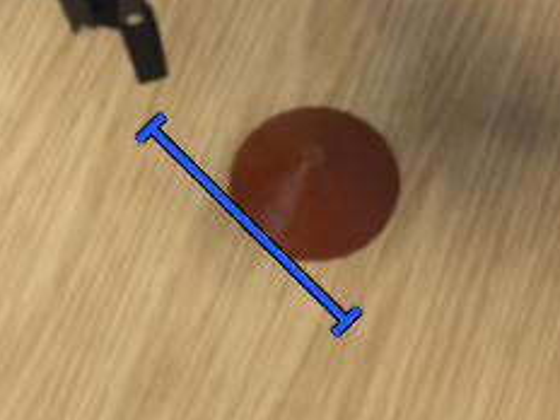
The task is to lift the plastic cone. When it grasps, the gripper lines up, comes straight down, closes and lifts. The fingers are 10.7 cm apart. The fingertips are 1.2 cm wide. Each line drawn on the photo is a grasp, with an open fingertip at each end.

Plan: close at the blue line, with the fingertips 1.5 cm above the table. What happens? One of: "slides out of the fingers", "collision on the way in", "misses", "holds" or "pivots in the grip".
misses
